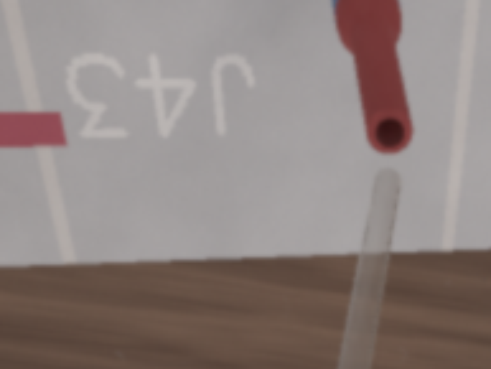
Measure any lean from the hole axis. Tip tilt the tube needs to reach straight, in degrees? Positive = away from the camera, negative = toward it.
-3°

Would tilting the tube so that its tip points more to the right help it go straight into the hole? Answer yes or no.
no

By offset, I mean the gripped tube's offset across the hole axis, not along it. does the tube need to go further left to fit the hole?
no

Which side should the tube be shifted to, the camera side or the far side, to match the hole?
The camera side, 2.0 mm.

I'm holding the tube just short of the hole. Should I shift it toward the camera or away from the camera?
I should shift it toward the camera.

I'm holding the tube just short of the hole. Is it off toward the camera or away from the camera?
It's off away from the camera.
